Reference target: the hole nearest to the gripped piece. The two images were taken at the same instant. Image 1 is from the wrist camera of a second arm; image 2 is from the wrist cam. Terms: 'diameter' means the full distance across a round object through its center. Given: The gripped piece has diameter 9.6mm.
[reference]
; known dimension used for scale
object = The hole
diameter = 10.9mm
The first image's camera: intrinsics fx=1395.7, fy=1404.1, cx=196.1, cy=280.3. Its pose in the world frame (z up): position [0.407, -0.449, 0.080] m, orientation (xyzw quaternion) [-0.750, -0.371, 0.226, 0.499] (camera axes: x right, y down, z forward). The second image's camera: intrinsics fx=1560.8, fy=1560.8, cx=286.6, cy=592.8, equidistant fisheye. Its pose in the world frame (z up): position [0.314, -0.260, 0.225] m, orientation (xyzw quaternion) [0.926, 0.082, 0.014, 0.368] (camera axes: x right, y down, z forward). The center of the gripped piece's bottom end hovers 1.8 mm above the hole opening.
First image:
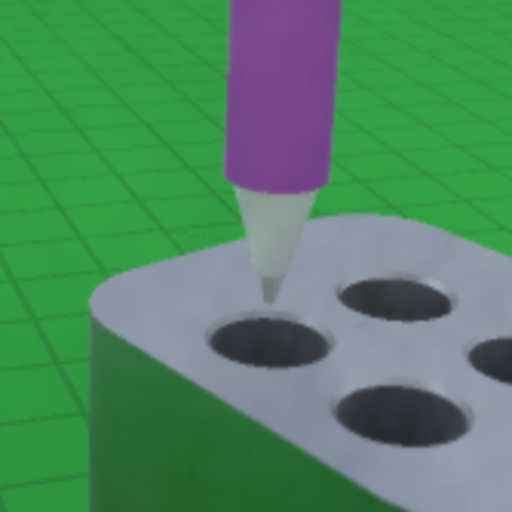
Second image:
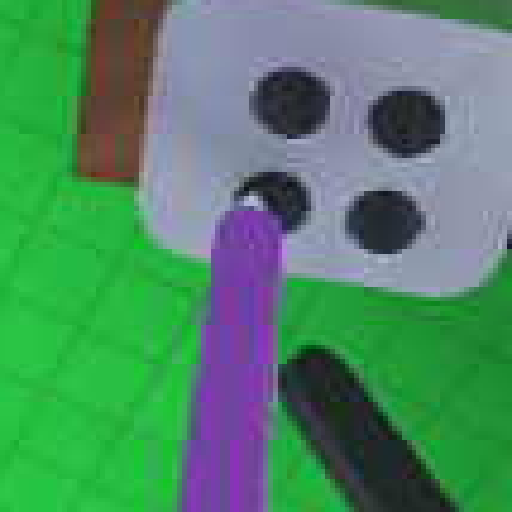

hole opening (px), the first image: (269, 338)
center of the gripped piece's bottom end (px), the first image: (269, 301)
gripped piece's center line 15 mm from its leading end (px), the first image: (278, 147)
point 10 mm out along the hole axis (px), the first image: (275, 235)
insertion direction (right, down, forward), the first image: [-0.03, 0.92, 0.40]
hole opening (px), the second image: (272, 206)
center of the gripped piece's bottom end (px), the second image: (253, 193)
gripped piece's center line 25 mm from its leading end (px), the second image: (243, 284)
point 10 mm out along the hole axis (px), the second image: (269, 240)
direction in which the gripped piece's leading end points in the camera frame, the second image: [0.04, -0.68, 0.73]
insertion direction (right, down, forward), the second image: [0.03, -0.68, 0.73]
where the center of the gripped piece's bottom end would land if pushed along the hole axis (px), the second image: (254, 187)
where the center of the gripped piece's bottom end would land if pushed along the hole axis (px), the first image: (268, 318)
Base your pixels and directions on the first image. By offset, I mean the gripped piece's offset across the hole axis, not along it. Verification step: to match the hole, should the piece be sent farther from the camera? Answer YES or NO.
NO
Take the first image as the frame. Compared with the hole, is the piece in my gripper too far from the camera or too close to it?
It's too far from the camera.
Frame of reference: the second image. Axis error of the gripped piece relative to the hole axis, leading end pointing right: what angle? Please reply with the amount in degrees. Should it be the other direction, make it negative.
0
